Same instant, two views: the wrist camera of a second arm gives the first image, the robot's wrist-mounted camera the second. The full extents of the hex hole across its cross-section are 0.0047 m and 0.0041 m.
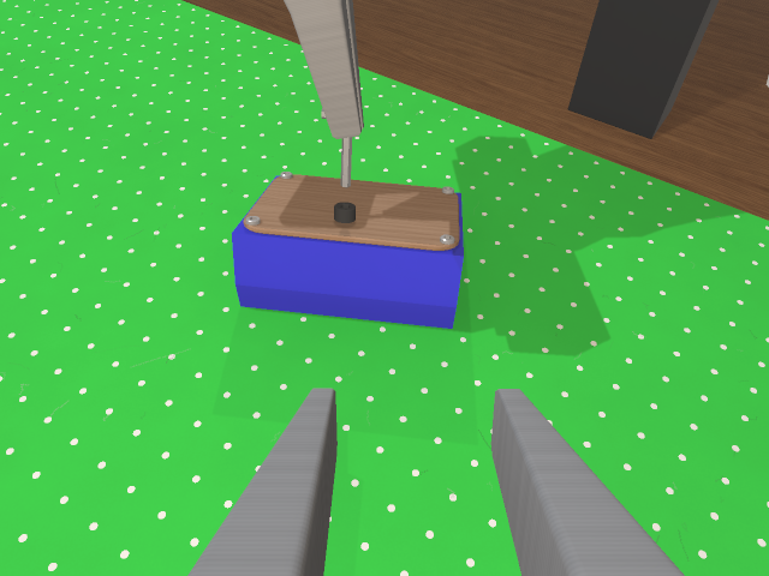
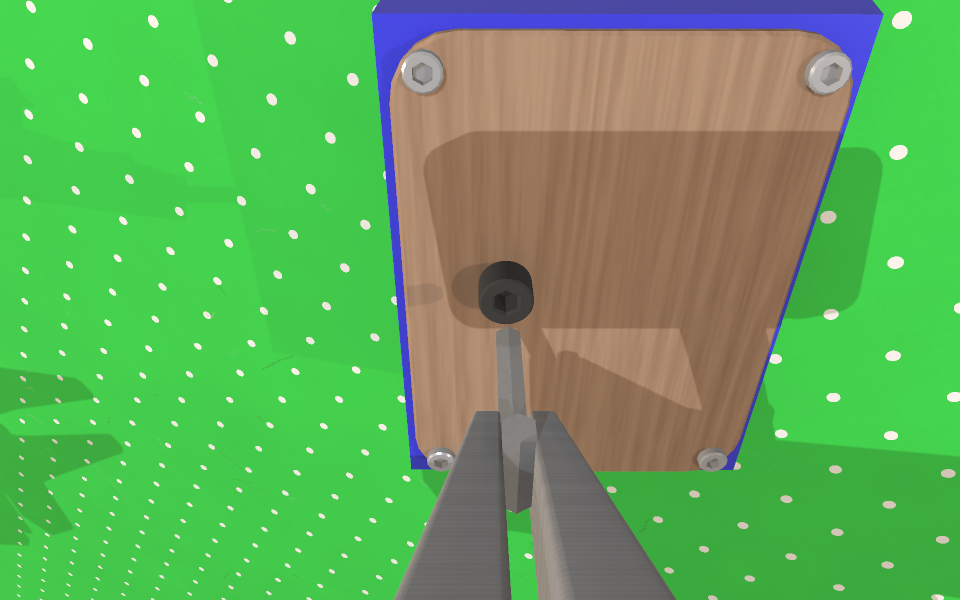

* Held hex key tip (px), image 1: (345, 186)
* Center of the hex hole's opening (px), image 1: (345, 205)
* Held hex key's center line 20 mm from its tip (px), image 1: (347, 141)
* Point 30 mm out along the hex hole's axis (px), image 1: (347, 139)
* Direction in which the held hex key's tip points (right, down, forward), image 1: [-0.06, 0.86, 0.50]
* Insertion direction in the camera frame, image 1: [-0.06, 0.86, 0.50]
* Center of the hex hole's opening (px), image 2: (506, 303)
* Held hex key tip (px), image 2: (507, 335)
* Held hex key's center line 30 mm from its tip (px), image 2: (516, 483)
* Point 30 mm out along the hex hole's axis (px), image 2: (513, 429)
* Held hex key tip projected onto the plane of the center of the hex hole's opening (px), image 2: (506, 303)
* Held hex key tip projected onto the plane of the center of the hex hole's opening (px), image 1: (344, 205)
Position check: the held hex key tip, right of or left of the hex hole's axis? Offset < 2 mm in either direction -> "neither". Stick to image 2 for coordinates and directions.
neither
